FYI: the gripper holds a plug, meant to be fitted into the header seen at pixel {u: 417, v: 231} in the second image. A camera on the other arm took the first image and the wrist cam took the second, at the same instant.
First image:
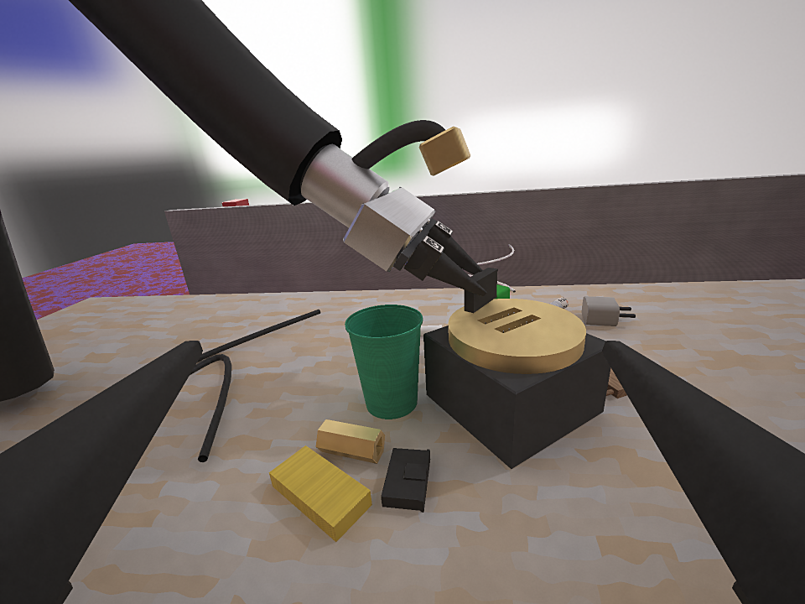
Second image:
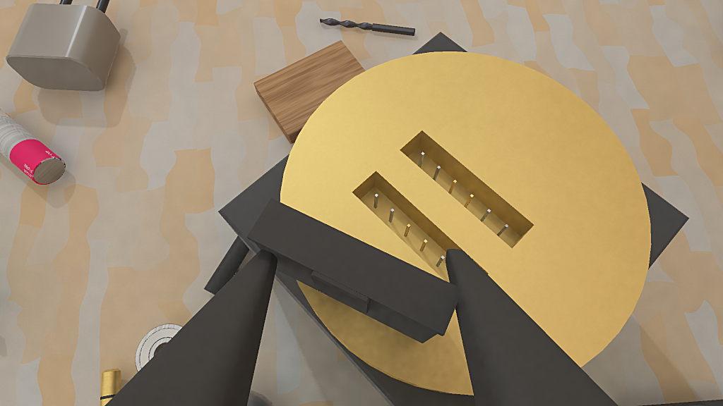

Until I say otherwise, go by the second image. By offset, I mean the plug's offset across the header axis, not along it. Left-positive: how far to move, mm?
-12.4 mm

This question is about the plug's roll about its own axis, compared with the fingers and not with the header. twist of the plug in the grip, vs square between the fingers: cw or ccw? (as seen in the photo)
cw

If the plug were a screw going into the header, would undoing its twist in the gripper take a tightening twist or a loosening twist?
It would take a loosening twist of 26 degrees.

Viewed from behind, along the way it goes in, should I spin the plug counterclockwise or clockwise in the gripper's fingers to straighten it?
counterclockwise

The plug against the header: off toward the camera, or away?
toward the camera

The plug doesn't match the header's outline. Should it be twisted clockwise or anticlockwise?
clockwise

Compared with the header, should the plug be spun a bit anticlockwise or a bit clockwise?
clockwise

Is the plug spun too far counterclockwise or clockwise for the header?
Counterclockwise
